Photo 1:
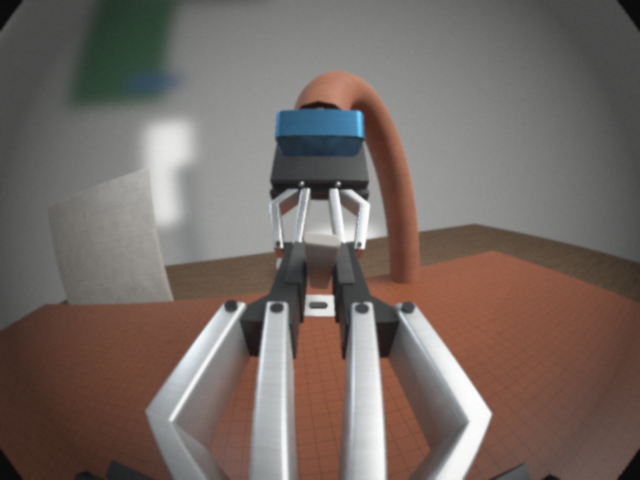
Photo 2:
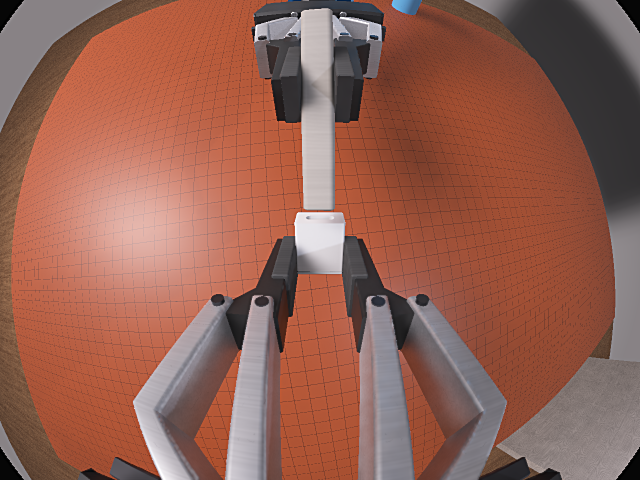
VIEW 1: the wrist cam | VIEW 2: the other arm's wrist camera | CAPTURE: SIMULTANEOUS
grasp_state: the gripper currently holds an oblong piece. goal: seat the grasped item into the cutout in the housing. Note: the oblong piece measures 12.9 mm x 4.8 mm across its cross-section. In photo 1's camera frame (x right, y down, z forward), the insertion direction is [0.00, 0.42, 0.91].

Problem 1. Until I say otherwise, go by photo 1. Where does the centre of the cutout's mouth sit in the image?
[318, 305]
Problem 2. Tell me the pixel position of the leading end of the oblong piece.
[318, 285]
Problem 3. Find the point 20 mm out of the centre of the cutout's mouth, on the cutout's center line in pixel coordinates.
[318, 300]
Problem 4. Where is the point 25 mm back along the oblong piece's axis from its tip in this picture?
[319, 278]
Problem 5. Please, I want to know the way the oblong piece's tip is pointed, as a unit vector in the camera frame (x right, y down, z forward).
[-0.02, 0.36, 0.93]
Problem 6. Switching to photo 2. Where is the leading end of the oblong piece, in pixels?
[319, 209]
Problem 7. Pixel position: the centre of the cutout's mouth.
[320, 217]
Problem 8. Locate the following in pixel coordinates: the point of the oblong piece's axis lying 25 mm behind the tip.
[318, 148]
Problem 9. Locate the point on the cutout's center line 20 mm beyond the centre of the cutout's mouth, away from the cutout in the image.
[320, 175]
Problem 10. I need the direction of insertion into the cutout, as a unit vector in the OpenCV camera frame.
[0.00, 0.90, 0.44]
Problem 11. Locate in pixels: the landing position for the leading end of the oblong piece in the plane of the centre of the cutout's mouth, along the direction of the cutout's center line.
[319, 227]
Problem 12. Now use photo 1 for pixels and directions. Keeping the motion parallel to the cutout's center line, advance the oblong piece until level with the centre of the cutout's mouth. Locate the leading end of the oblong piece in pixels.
[318, 288]
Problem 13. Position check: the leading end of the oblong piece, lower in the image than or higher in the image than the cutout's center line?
higher
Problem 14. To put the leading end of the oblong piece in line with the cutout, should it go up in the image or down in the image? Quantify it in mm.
12.3 mm down
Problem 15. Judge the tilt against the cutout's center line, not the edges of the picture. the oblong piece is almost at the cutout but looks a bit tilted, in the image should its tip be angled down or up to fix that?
its tip should be angled down.
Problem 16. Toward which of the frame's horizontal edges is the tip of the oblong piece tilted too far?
Toward the top edge
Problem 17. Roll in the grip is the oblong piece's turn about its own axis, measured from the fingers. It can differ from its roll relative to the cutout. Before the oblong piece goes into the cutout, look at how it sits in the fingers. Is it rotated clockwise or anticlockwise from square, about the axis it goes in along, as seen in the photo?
It's rotated clockwise from square.
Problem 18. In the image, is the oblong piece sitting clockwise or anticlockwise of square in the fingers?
clockwise
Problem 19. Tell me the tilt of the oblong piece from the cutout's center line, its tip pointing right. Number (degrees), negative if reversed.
-1
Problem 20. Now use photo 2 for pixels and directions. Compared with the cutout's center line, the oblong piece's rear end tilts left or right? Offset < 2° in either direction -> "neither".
neither
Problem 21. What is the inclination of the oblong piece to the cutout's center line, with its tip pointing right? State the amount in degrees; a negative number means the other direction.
1
